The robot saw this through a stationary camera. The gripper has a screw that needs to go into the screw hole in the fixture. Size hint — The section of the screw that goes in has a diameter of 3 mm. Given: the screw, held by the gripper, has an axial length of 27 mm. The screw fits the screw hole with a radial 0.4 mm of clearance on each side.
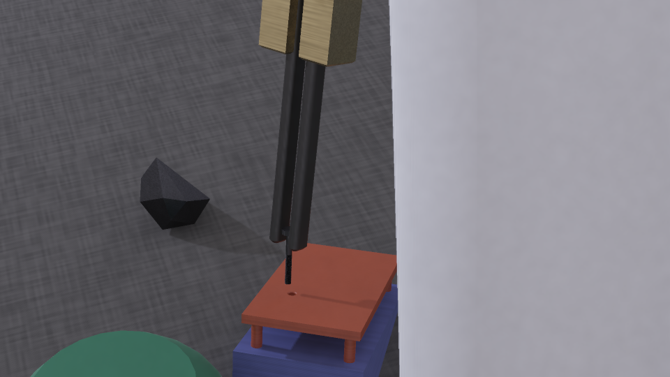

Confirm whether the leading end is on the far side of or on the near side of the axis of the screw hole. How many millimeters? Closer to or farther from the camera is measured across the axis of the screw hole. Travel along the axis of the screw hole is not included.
1.0 mm to the far side
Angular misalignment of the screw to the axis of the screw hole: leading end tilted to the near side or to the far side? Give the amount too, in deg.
0°
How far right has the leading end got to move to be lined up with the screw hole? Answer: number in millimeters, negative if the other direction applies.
2.1
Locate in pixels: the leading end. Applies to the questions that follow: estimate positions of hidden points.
[287, 283]
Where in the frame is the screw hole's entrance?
[292, 293]
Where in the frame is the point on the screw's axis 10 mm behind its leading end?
[288, 263]
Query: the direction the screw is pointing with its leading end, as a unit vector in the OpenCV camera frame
[-0.05, 0.95, 0.32]
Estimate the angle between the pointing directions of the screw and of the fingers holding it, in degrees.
3
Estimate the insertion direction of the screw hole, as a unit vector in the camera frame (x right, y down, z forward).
[-0.05, 0.95, 0.32]
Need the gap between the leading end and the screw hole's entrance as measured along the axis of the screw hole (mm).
4.6
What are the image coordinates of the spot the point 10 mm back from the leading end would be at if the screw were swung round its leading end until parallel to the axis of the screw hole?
[288, 263]
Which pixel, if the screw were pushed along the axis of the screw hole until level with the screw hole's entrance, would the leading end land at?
[287, 292]
